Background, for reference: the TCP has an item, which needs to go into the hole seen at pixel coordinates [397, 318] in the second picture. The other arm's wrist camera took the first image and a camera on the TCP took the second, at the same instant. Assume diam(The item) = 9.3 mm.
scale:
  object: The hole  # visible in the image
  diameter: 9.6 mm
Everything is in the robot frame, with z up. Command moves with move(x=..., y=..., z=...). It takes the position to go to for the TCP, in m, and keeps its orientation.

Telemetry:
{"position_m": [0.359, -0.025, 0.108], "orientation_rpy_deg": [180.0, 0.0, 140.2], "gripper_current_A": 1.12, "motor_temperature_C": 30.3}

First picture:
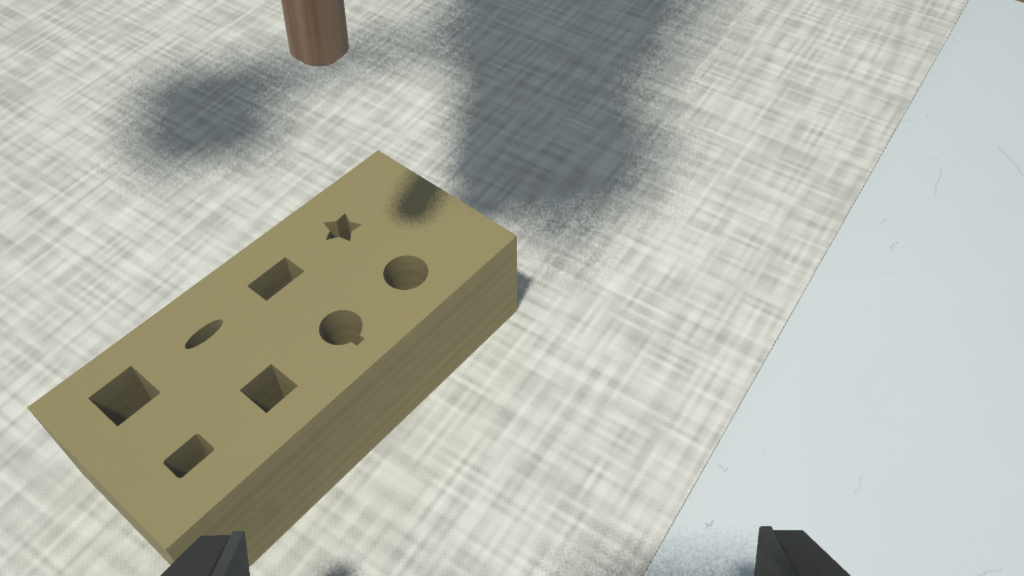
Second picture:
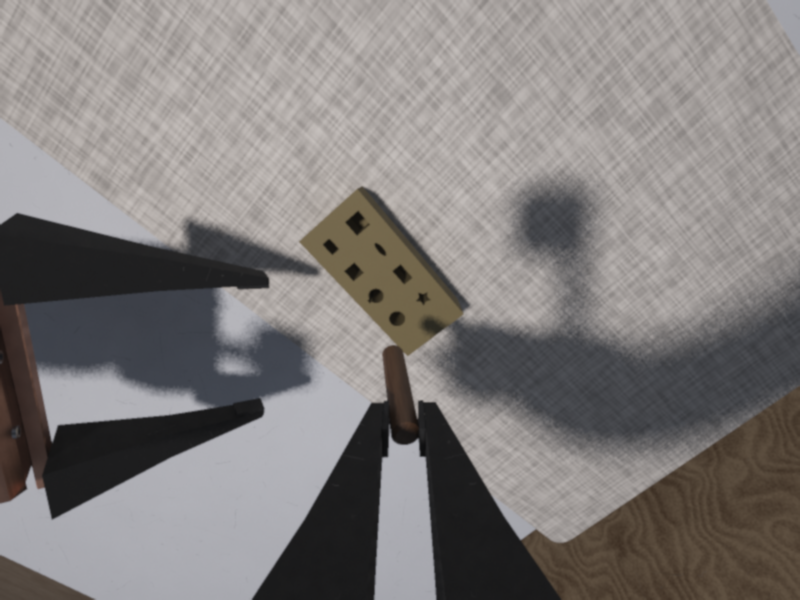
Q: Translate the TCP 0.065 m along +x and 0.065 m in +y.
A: move(x=0.424, y=0.040, z=0.108)
